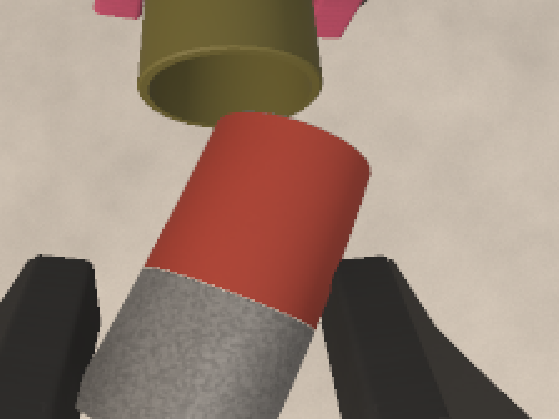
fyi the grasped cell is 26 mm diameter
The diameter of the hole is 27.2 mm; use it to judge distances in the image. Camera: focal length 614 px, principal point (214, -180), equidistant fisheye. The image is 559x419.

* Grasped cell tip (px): (292, 152)
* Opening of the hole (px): (230, 93)
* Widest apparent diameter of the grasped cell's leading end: 162 px
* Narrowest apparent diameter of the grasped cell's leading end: 61 px
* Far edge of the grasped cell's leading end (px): (289, 179)
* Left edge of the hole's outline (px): (149, 95)
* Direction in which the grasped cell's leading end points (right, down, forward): [0.39, -0.56, 0.73]
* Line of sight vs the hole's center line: 63.5 degrees
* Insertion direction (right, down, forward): [0.00, -0.62, 0.79]
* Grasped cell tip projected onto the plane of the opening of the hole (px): (288, 94)
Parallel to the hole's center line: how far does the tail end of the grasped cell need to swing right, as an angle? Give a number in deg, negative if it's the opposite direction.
22.9
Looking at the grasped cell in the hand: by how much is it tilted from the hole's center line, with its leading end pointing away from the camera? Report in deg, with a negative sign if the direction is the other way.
2.6
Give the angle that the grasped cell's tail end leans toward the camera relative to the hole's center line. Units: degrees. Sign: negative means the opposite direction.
2.6
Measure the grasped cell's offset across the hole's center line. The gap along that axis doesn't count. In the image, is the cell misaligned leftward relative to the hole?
No
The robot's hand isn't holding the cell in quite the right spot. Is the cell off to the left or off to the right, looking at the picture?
It's off to the right.
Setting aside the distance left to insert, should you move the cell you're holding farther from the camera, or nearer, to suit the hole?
Nearer
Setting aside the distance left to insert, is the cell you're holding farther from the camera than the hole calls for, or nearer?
Farther
